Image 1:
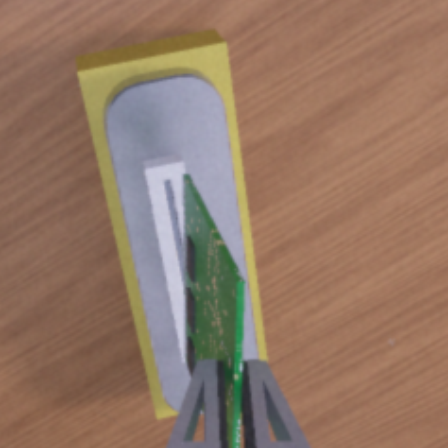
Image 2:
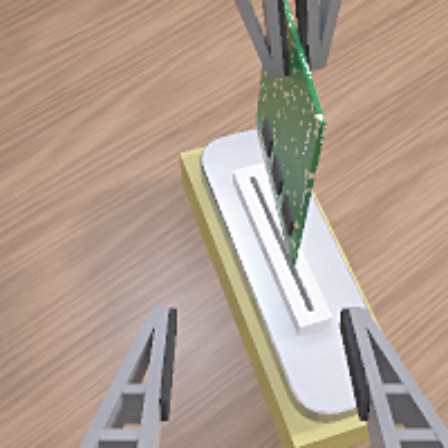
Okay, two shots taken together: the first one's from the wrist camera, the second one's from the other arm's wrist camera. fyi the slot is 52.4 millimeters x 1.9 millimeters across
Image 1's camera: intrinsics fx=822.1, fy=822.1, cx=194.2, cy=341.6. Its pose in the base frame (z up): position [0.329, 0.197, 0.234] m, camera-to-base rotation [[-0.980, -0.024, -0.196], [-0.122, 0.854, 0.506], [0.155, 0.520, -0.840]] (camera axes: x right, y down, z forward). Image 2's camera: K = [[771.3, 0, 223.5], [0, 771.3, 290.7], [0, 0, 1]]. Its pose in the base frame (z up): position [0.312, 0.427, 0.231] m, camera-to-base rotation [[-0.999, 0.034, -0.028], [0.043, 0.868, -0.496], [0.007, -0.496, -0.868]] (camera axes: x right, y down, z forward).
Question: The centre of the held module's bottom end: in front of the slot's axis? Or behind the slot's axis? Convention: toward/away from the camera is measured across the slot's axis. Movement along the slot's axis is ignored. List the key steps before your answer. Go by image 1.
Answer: Image 1: leading end at (186, 270), slot at (183, 268)
Image 2: leading end at (274, 192), slot at (279, 239)
Let g be the gap along the axis, d the offset away from image 1's camera, and s the offset to the right in image 1
s ≈ 0.7 mm
In image 1 it looks 0.7 mm out along the axis: 0.47 g + 0.88 d = 0.7
In image 2 it looks 13.6 mm out along the axis: 0.56 g - 0.69 d + 0.46 s = 13.6
Solving: g = 14.9 mm, d = -7.2 mm
Final answer: in front
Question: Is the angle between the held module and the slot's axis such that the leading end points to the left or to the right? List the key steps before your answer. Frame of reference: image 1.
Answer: Leading end at (186, 270)
50 mm back along its center line: (229, 377)
If it were straight, that would be at (222, 379)
The difference has a component of 7.1 px to the right
At about 4.86 px/mm, that's 7.1 / 4.86 = 1.5 mm
Its rear end leans asin(1.5 / 50) = 2° that way, so its leading end points to the left
Final answer: left
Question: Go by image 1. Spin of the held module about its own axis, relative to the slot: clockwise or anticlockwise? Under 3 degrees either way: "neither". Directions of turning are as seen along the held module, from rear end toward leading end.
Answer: clockwise
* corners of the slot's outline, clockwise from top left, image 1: (163, 182), (170, 181), (200, 345), (194, 346)
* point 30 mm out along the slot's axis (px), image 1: (200, 323)
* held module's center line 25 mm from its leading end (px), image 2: (283, 136)
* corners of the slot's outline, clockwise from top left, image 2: (249, 177), (254, 176), (313, 308), (307, 310)
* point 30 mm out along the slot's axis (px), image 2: (287, 179)
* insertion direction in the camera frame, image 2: [-0.01, 0.50, 0.87]
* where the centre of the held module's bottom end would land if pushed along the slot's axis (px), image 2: (271, 222)
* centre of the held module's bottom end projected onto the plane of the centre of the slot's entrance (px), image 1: (178, 245)
